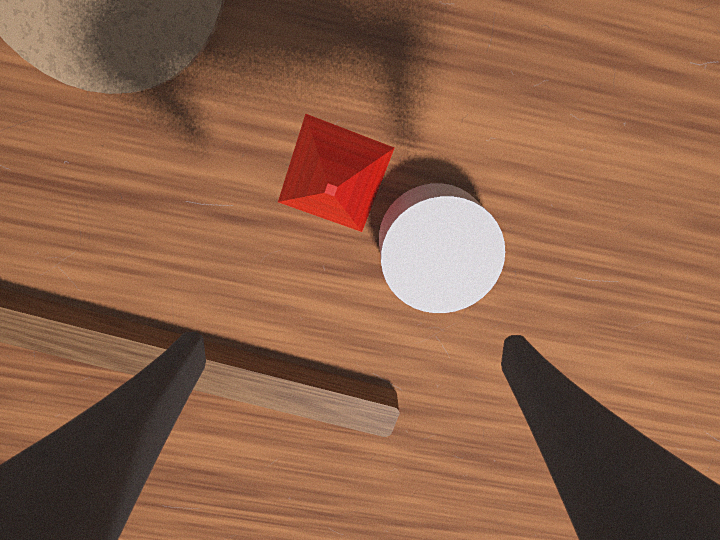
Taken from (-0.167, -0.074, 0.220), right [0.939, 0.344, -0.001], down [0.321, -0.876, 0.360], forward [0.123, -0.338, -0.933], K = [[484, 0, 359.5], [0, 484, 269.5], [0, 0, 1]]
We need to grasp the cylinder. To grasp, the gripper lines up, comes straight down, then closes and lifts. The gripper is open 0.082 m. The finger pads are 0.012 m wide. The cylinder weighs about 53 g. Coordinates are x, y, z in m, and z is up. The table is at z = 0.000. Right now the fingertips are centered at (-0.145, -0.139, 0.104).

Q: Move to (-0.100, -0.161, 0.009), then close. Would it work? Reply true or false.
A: false

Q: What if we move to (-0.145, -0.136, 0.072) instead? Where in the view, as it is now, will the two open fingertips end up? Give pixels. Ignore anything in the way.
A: (234, 293) and (480, 295)

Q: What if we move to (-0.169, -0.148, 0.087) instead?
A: (136, 321) and (403, 323)

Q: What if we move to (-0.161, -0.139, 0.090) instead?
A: (167, 310) and (442, 313)

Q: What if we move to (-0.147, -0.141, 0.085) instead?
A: (214, 322) and (477, 324)

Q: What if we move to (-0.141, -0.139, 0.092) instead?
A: (231, 333) and (504, 336)

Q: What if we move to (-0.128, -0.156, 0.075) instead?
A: (267, 361) and (503, 363)

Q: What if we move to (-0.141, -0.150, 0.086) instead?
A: (226, 353) and (483, 355)

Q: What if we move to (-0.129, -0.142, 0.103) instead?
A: (259, 375) and (550, 377)
